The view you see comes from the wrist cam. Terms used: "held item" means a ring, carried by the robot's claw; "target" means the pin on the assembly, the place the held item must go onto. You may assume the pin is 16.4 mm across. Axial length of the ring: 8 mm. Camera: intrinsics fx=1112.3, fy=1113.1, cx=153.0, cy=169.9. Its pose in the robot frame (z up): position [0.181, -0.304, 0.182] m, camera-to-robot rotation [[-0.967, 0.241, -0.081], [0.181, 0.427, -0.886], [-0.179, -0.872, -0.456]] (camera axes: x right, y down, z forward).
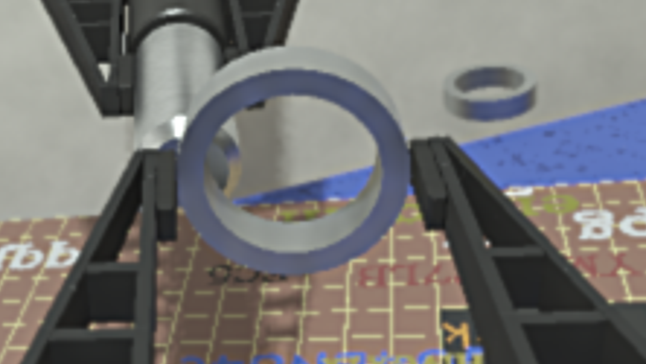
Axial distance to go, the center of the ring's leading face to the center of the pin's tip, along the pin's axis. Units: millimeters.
4.4 mm
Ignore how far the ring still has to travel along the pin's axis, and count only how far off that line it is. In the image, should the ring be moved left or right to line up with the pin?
Left
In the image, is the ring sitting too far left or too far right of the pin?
Right
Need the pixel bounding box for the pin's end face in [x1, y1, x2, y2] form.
[146, 135, 229, 208]
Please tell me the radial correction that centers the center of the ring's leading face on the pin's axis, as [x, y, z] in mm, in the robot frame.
[15.1, -2.6, -3.3]
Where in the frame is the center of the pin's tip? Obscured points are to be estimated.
(188, 172)
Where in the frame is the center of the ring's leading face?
(290, 149)
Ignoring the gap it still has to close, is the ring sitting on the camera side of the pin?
Yes
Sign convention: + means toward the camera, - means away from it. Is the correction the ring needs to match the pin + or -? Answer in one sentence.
The correction is -.
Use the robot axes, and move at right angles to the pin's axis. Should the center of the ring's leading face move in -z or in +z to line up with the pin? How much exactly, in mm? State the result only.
3.3 mm -z
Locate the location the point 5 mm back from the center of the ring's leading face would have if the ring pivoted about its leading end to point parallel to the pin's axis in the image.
(295, 165)
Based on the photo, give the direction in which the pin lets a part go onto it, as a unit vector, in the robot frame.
[-0.17, -0.98, 0.00]
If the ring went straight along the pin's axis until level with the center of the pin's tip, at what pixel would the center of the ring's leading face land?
(287, 136)
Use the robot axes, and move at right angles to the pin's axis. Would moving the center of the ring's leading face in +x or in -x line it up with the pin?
+x
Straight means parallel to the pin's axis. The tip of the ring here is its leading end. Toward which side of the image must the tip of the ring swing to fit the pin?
Left
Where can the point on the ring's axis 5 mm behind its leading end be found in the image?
(291, 165)
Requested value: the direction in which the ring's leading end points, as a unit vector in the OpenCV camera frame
[0.09, -0.46, 0.88]
